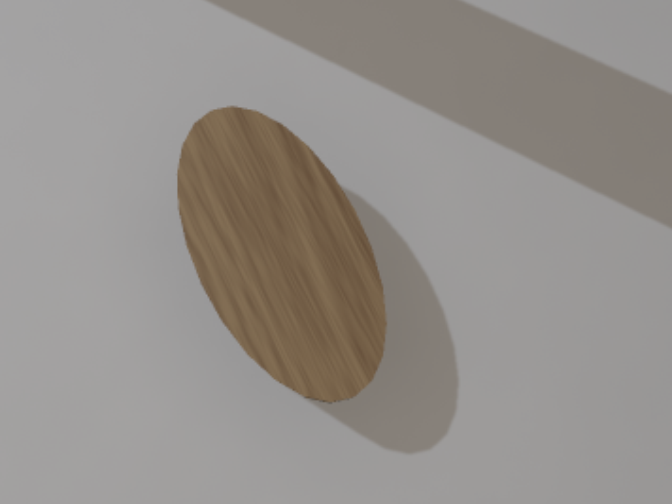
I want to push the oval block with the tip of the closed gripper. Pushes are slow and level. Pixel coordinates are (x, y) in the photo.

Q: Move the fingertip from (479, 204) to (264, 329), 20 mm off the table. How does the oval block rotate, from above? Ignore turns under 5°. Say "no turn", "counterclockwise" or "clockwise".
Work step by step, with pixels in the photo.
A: In the photo, it goes mostly left.
The center of mass is at (281, 256).
The push's line passes below the center of mass.
Pushing left, below the center of mass, turns it clockwise.
Answer: clockwise
